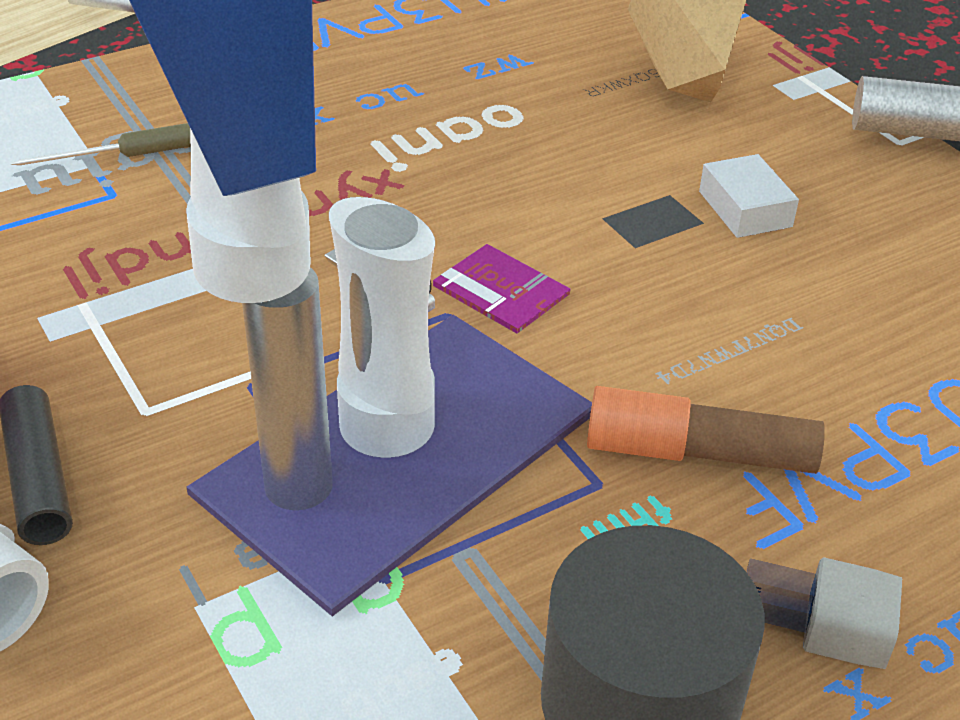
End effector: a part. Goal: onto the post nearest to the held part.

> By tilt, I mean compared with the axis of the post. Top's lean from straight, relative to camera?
3° toward the camera.
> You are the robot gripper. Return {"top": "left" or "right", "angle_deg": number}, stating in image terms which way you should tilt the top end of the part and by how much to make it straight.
{"top": "left", "angle_deg": 2}
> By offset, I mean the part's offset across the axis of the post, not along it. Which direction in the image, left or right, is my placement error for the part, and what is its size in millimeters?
Left, 5.2 mm
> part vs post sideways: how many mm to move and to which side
5.2 mm, right
